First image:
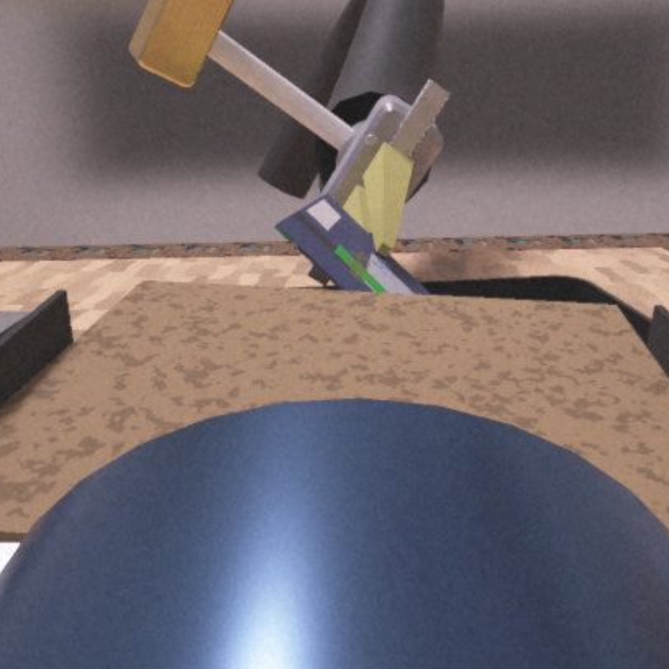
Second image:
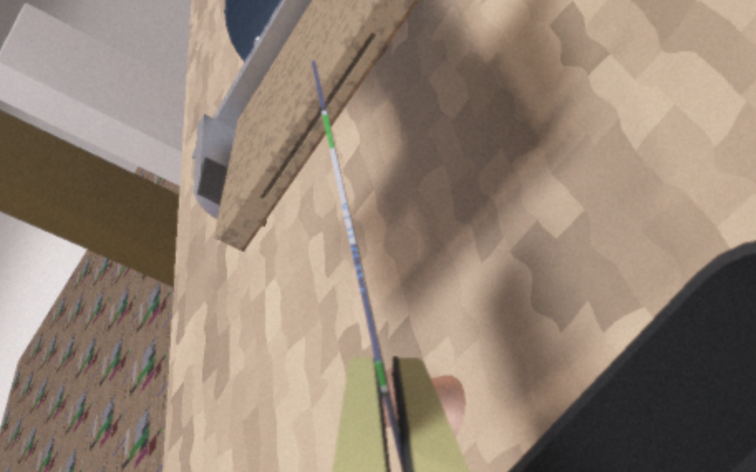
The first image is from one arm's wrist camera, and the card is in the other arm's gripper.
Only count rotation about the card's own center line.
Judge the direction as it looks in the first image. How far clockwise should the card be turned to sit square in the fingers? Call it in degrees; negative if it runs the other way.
-11
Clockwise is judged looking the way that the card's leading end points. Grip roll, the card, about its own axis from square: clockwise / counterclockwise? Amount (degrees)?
11° counterclockwise
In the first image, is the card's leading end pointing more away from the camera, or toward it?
Toward
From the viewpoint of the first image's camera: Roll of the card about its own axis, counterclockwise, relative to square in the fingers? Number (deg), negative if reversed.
-11
